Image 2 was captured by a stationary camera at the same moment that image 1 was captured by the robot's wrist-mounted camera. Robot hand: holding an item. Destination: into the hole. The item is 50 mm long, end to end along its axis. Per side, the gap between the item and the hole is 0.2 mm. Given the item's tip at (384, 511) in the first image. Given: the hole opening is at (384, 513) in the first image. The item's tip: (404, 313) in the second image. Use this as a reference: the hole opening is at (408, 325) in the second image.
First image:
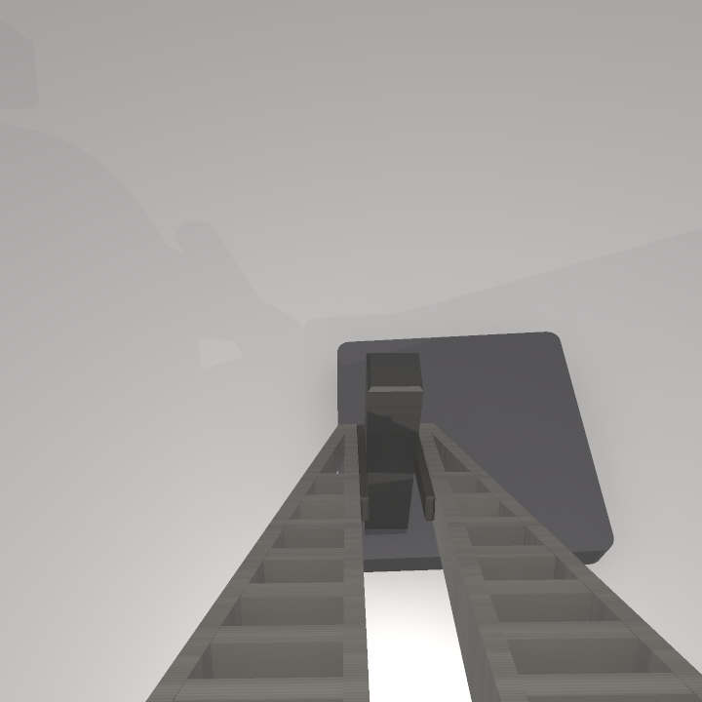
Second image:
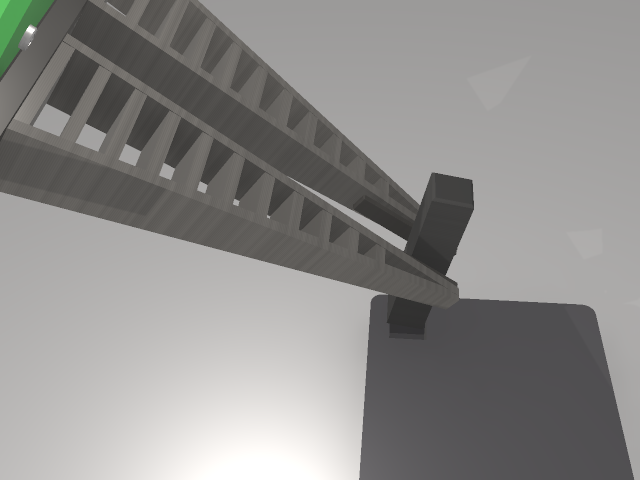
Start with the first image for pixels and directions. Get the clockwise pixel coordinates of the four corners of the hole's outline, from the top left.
(363, 494), (404, 492), (407, 533), (364, 535)
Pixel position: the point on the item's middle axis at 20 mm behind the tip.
(388, 462)
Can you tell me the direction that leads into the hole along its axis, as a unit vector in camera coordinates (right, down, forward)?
[0.06, 0.58, 0.81]
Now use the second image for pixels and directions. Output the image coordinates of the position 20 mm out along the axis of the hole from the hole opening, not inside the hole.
(411, 276)
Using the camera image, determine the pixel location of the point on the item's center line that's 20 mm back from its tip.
(422, 268)
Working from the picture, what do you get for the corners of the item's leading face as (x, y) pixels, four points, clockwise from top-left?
(389, 298), (419, 304), (419, 328), (388, 322)
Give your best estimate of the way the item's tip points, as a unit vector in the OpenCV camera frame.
[-0.16, 0.68, 0.72]
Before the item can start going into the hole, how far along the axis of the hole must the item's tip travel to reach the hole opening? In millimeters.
5 mm
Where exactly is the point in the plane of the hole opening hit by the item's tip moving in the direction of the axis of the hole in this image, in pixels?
(403, 324)
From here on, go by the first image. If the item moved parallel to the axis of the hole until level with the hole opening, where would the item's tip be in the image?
(385, 518)
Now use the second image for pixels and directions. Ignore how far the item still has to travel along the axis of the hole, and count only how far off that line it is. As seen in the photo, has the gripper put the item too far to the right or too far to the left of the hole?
It has put it too far to the left.
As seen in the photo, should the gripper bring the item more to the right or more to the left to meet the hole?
It should bring it more to the right.
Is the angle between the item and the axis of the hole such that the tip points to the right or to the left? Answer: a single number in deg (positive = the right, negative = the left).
-11
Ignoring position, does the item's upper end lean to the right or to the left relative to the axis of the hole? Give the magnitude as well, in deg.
11° right
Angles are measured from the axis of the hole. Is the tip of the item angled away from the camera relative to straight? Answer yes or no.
yes
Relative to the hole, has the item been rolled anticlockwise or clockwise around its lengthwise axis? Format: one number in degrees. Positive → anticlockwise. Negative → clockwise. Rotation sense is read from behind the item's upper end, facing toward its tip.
0
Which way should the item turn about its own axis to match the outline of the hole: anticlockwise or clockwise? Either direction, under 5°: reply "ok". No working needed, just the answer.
ok
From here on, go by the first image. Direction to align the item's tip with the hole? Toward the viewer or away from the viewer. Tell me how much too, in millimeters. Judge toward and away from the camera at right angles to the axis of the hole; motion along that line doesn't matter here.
1 mm away
